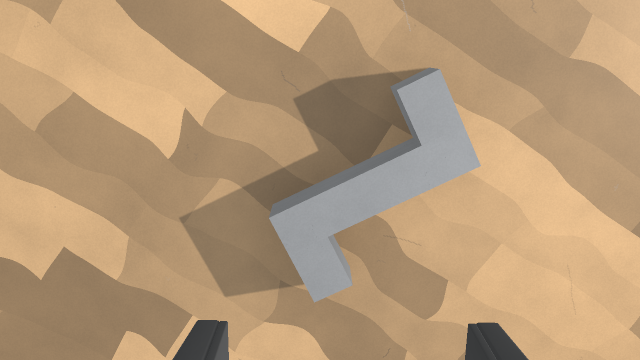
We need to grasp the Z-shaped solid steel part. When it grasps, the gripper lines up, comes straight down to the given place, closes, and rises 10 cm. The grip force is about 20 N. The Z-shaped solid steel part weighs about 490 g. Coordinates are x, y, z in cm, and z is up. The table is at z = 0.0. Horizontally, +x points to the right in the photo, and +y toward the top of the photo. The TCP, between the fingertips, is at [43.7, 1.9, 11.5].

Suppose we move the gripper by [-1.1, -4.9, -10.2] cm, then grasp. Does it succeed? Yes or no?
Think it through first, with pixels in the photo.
Open fingertips: [245, 325] and [379, 327]
Their height above the table: 1.4 cm
Way in: clear.
Between the pads: nothing. They close 0.7 cm to the side of it.
Answer: No

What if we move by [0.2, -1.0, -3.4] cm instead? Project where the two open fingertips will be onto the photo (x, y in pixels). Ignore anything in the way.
[251, 324] and [441, 325]
